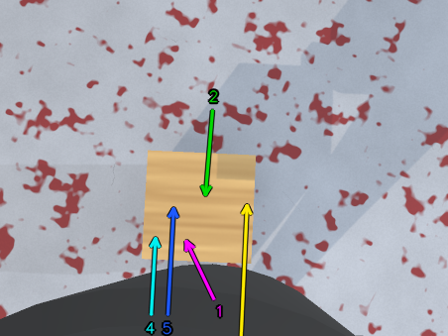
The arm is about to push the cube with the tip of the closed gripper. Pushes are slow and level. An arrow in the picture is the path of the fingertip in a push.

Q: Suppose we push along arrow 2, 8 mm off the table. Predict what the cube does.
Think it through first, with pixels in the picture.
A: The push goes from [212, 110] to [205, 194].
In the picture, it goes mostly down.
The center of mass is at [202, 209].
The push's line passes through the center of mass.
Pushing down, through the center of mass, slides it with almost no turn.
Answer: It slides along with almost no turn.
